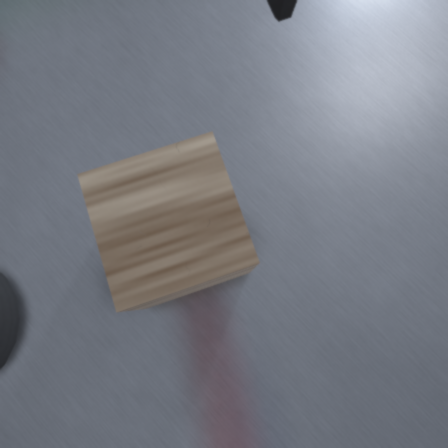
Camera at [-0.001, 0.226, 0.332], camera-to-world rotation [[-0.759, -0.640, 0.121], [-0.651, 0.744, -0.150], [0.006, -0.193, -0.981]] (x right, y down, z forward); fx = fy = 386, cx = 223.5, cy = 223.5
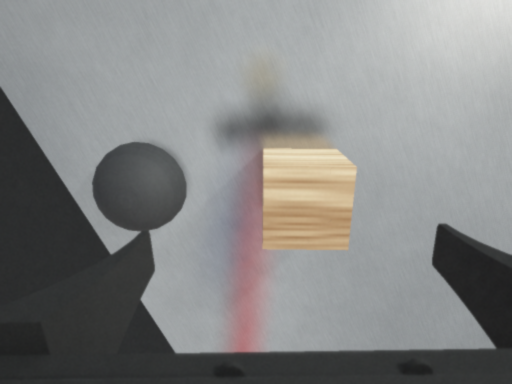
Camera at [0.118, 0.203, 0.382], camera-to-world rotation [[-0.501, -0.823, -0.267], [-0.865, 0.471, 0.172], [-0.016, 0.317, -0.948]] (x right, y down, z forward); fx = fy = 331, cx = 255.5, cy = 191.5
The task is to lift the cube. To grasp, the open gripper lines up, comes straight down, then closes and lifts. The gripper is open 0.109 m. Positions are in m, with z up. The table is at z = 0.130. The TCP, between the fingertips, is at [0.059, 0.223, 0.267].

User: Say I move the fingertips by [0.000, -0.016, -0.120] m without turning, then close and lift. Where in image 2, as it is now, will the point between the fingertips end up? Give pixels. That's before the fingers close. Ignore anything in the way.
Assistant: [297, 158]

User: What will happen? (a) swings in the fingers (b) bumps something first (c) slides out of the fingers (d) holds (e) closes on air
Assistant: d

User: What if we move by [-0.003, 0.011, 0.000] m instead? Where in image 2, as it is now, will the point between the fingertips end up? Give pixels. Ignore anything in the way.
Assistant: [271, 264]
